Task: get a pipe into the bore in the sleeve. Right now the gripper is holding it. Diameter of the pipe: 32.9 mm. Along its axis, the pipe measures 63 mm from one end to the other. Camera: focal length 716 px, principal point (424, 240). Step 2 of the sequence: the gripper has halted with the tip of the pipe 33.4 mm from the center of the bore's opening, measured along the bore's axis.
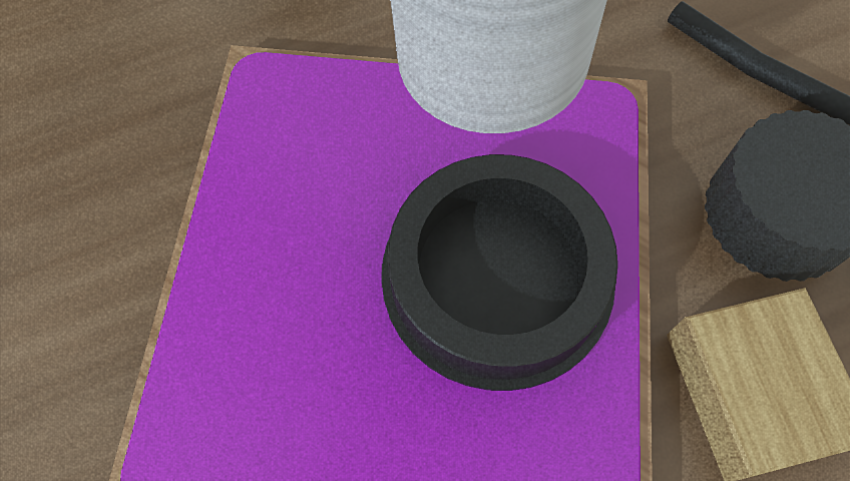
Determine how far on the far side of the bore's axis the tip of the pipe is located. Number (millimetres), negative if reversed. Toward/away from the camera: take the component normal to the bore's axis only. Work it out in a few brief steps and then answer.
Leading end at (492, 52), bore at (502, 252)
Gap along the axis ≈ 33.4 mm
Pushed straight in, it lands at (481, 152)
Its miss has a component of 95.6 px away from the camera
Scale that way ≈ 4.28 px/mm
Offset = 95.6 / 4.28 = 22.3 mm
=> 22.3

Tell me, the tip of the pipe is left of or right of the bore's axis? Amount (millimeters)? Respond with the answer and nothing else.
Left, 7.4 mm

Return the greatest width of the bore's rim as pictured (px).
171 px

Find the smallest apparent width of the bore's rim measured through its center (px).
155 px

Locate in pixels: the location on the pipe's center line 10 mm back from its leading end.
(495, 11)

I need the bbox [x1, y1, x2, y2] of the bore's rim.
[417, 178, 587, 334]

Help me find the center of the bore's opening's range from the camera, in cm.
14.5 cm

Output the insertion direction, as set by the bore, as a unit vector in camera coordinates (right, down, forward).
[0.01, 0.41, 0.91]
